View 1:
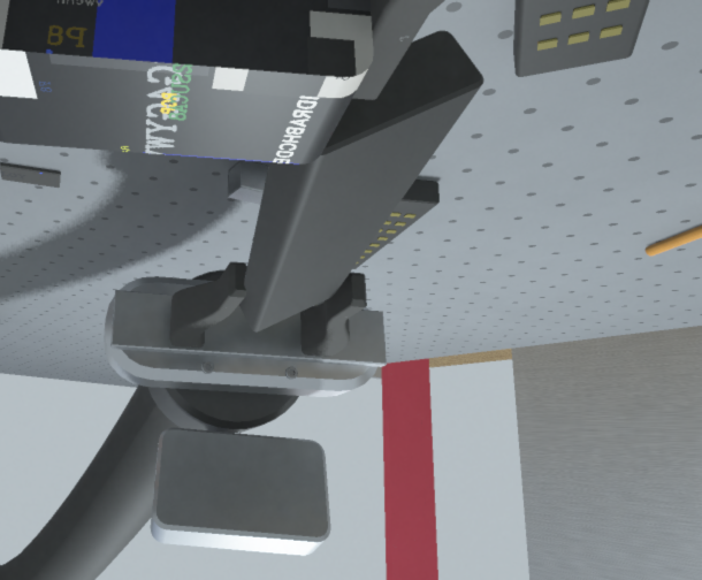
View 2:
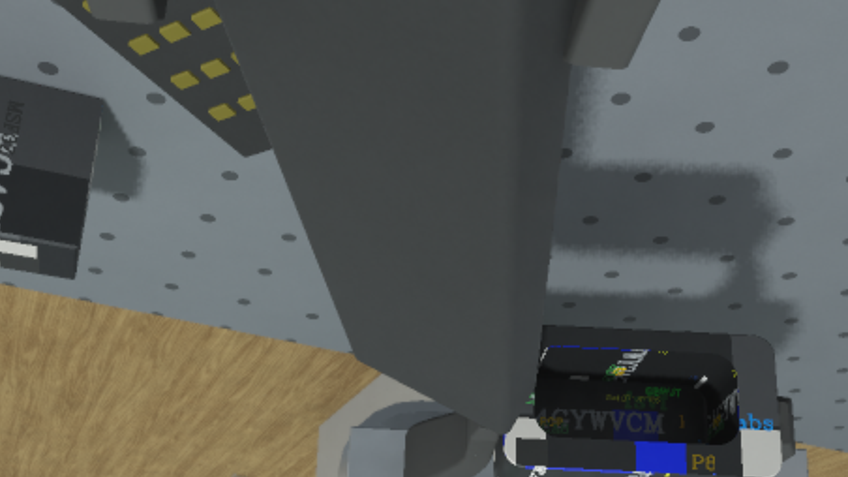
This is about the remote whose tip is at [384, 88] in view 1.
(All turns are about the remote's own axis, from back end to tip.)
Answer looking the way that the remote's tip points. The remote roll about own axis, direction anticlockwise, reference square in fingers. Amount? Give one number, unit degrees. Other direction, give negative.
-27
